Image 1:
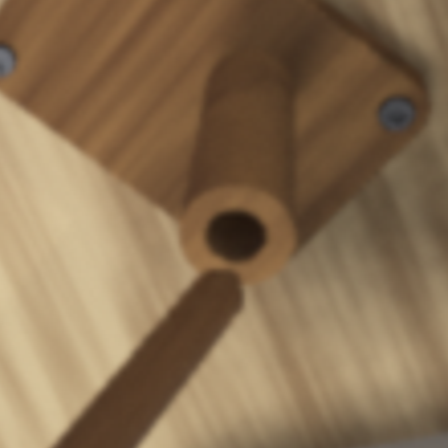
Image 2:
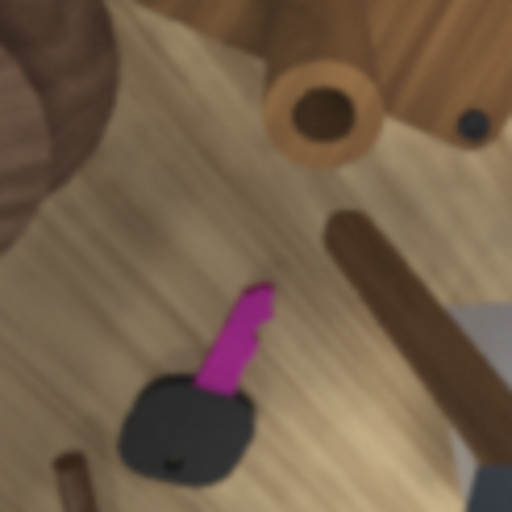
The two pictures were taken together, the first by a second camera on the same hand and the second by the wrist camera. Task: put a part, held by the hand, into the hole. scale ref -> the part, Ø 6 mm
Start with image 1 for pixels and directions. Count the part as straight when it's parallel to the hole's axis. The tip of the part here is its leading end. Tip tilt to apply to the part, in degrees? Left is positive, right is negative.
+17°

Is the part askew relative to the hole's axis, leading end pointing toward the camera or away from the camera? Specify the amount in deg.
Away, 1°

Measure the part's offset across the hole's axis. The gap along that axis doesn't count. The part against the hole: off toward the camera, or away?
toward the camera

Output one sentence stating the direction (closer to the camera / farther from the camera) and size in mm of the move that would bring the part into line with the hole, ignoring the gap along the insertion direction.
Move it 4.1 mm farther from the camera.

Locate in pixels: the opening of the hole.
[236, 236]

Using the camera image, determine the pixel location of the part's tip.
[230, 279]

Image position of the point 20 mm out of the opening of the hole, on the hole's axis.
[228, 319]

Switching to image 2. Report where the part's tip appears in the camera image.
[337, 220]

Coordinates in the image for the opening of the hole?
[324, 116]

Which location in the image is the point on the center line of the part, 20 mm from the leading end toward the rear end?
[408, 312]

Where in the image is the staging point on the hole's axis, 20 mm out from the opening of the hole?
[331, 197]

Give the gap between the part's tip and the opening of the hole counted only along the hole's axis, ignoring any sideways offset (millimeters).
18.1 mm

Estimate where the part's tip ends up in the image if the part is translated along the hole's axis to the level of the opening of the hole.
[331, 145]

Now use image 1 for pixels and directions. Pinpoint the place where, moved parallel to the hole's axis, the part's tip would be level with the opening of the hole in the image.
[236, 208]

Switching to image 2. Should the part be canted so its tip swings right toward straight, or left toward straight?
Right
